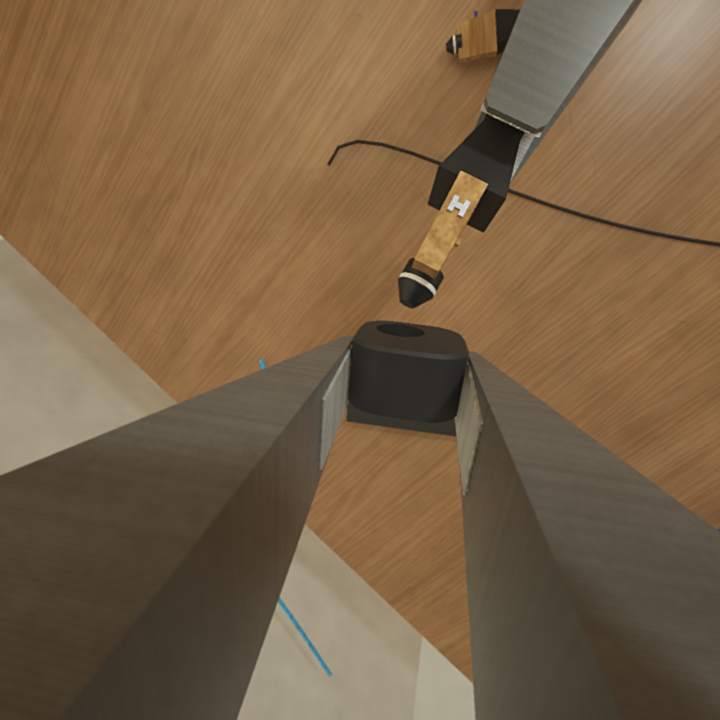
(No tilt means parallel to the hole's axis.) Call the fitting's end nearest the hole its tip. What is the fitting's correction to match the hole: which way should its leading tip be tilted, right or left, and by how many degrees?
Right, 21 degrees
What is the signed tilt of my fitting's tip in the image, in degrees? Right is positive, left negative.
-21°
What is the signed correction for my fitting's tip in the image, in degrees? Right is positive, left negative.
21°
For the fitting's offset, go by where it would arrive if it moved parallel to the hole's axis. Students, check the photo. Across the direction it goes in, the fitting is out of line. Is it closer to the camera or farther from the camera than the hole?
Farther
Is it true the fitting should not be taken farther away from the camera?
Yes
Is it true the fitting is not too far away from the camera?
No
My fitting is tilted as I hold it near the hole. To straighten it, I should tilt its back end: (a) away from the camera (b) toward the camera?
b
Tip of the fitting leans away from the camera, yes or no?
No
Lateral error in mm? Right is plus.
0.8 mm
